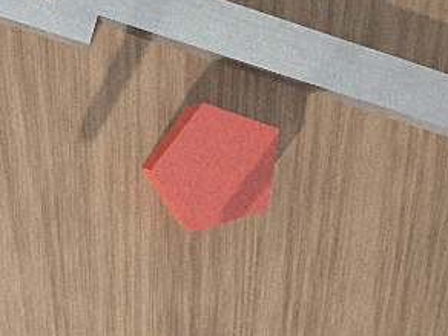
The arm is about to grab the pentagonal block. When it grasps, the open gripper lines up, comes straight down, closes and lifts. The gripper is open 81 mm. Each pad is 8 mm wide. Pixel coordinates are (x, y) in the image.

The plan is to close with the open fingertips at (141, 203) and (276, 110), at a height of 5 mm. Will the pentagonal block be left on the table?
No
